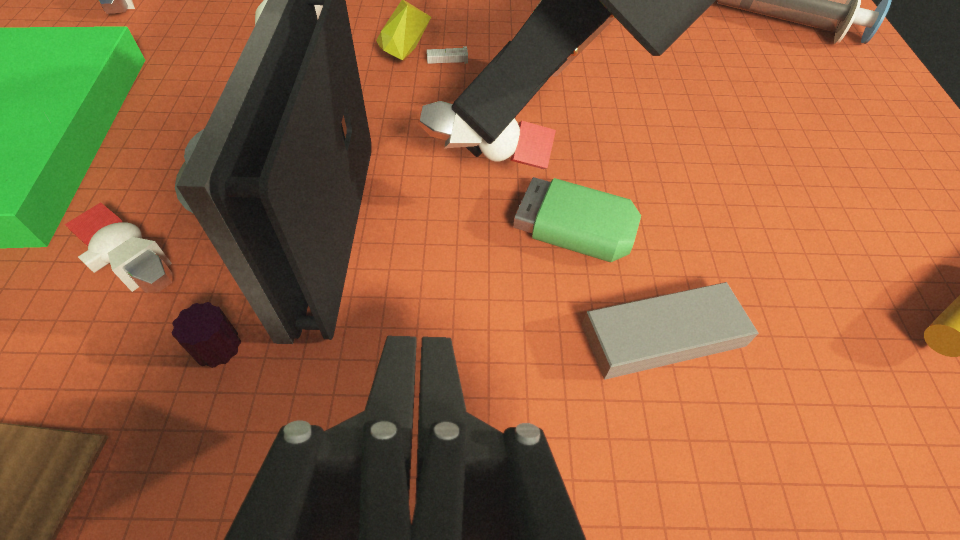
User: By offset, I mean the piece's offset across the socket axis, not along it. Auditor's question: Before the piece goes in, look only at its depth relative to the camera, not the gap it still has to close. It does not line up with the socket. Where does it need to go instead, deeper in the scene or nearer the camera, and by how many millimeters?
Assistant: Deeper in the scene, 4.8 mm

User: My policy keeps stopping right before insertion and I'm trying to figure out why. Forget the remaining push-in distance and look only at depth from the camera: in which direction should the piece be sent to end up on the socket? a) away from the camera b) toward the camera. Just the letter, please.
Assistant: a

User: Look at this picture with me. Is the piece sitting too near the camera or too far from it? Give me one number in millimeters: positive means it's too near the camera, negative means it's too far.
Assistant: +4.8 mm

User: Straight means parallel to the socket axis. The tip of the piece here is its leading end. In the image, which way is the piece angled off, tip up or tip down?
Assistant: Tip up

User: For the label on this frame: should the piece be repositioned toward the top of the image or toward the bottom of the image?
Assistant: Bottom

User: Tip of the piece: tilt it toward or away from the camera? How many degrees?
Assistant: Away, 10°
